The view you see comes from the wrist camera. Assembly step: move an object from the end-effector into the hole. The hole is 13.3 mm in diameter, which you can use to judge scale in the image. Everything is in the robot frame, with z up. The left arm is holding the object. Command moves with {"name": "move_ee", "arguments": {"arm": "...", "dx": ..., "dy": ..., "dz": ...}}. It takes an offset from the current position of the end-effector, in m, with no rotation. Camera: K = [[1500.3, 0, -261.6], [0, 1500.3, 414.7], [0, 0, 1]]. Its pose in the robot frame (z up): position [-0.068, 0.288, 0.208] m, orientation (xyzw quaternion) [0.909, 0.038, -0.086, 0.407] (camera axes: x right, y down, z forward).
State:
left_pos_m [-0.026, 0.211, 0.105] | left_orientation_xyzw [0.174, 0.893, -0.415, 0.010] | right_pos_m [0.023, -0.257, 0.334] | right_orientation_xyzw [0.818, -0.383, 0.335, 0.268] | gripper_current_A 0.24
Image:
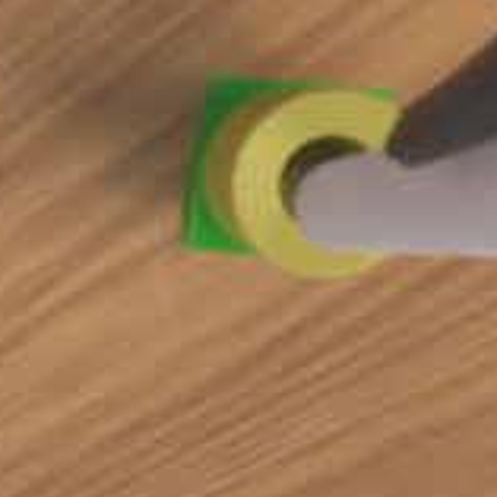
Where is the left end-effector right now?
[-0.026, 0.211, 0.105]
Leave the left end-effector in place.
{"name": "move_ee", "arguments": {"arm": "left", "dx": 0.000, "dy": 0.000, "dz": 0.000}}
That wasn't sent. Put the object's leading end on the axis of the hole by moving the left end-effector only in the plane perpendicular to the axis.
{"name": "move_ee", "arguments": {"arm": "left", "dx": 0.001, "dy": 0.002, "dz": -0.001}}
